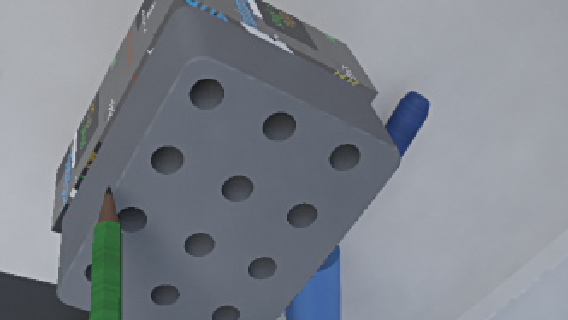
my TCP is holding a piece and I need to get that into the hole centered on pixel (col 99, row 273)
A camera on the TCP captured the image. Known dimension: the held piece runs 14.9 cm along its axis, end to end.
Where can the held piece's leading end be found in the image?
[108, 186]

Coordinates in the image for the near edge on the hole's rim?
[99, 261]

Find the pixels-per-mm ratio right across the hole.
2.8

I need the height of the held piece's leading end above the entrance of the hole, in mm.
3.5

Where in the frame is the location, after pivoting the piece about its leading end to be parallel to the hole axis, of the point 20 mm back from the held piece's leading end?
[109, 224]

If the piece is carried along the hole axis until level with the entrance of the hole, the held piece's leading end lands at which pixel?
[108, 180]

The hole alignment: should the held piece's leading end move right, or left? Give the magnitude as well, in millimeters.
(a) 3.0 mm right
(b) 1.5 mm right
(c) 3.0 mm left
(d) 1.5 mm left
c

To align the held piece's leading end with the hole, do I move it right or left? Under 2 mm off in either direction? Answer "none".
left

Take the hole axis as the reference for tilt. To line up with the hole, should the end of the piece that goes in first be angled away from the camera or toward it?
away

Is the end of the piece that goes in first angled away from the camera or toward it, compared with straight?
toward

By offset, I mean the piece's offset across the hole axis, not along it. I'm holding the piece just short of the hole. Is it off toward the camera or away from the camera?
It's off toward the camera.

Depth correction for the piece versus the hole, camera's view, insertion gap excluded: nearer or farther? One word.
farther
